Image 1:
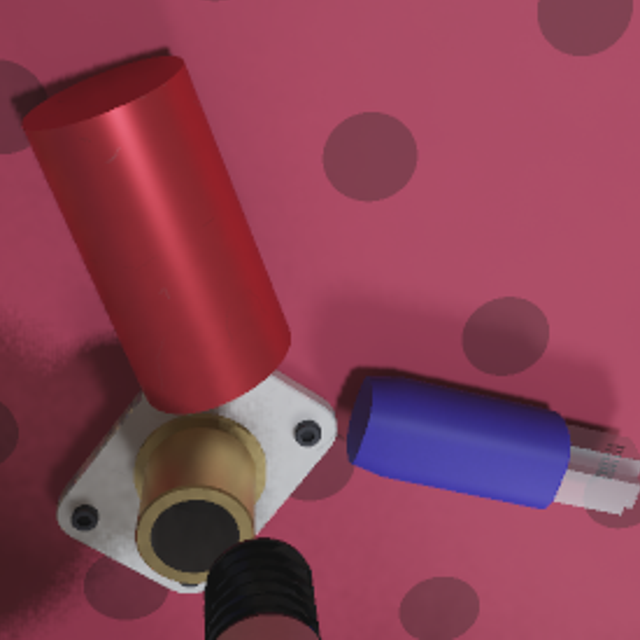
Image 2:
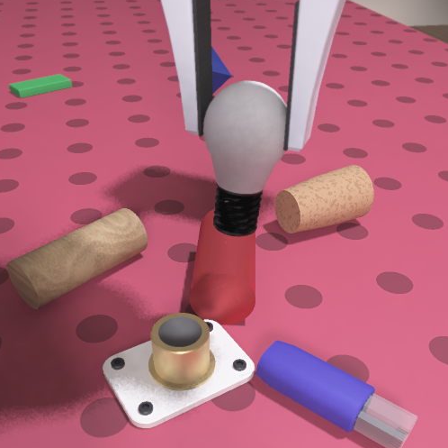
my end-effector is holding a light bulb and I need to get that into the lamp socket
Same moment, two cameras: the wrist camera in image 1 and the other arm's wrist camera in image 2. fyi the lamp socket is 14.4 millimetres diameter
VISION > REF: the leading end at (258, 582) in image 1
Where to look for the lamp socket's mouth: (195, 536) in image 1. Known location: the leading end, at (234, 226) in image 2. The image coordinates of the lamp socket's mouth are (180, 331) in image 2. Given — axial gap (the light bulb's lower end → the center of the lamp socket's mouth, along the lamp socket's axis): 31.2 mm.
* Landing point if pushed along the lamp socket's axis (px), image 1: (259, 428)
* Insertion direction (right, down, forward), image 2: [-0.02, 0.73, 0.68]
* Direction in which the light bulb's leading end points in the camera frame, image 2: [-0.11, 0.76, 0.64]

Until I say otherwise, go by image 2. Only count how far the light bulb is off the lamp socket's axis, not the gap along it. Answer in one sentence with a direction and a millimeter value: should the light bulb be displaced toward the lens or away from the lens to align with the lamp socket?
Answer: It should be displaced 14 mm toward the lens.

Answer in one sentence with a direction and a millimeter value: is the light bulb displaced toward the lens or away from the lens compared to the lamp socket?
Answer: It is displaced 14 mm away from the lens.
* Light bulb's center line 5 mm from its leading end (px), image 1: (260, 610)
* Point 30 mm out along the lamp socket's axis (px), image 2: (175, 256)

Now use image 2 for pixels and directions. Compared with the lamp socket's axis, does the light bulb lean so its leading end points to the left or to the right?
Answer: Left

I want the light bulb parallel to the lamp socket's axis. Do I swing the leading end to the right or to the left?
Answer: Right
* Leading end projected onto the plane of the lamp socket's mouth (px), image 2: (231, 303)

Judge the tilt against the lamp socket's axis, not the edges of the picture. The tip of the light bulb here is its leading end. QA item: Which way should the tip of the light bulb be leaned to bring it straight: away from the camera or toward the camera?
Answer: The tip should be leaned 3° away from the camera.

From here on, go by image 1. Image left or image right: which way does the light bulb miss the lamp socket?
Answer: Image right

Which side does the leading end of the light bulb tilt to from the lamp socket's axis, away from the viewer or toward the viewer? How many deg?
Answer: Away, 5 degrees
